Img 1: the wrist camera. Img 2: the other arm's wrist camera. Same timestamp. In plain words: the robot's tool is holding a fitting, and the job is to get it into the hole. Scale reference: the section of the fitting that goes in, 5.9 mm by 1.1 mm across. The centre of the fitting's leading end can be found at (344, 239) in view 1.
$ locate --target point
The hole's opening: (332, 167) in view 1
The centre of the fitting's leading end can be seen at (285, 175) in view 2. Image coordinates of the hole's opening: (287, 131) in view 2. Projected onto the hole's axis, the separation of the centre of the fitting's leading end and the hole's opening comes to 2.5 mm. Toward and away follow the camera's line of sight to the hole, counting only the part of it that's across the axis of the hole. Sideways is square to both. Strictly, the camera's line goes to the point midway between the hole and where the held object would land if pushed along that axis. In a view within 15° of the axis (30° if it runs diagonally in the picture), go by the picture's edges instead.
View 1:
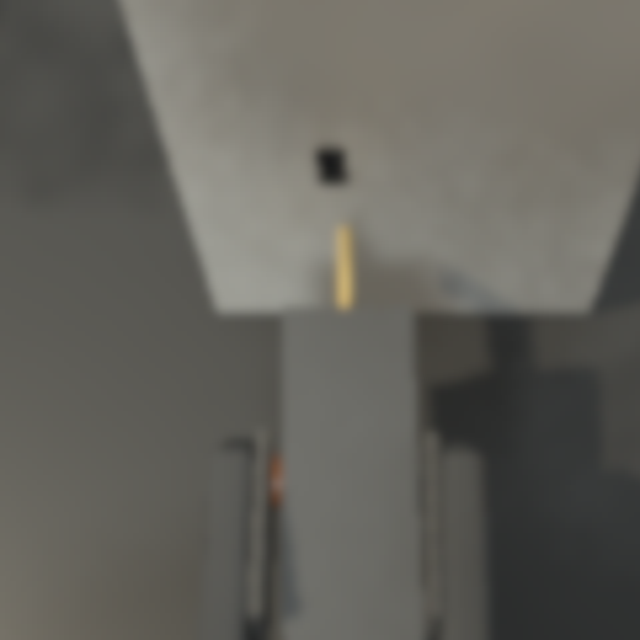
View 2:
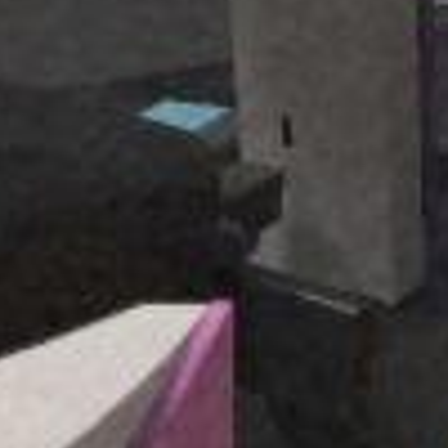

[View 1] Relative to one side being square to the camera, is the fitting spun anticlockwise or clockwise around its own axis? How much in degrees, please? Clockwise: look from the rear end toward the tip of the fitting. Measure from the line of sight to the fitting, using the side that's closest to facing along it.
Unclear from this view: probably between 31° clockwise and 4° anticlockwise. I'd look again from closer, or from another side.
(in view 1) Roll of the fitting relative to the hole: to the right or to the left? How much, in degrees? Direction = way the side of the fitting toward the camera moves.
Unclear from this view: probably between 10° left and 25° right. A closer look or another angle would help.
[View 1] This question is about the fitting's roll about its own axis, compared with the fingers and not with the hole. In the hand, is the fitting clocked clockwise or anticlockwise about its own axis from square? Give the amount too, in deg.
Hard to tell from this view: probably between 6° clockwise and 30° anticlockwise. I'd look again from closer, or from another side.
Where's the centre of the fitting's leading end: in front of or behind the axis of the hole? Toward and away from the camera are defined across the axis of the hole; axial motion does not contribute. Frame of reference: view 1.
behind
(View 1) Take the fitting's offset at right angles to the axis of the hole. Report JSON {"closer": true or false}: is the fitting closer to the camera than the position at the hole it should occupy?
{"closer": false}
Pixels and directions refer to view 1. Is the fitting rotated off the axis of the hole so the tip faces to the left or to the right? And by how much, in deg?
2° left
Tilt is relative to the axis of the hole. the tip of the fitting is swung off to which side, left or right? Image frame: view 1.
left
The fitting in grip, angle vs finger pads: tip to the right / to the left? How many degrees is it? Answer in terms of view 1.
2° left
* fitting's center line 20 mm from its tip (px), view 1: (349, 473)
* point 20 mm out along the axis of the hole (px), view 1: (326, 412)
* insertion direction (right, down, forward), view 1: [0.02, -0.87, 0.48]
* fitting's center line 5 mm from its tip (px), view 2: (270, 183)
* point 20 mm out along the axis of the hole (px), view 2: (221, 162)
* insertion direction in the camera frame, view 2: [0.52, -0.29, 0.80]
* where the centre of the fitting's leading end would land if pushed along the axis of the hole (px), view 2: (292, 171)
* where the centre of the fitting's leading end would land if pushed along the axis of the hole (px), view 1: (344, 212)
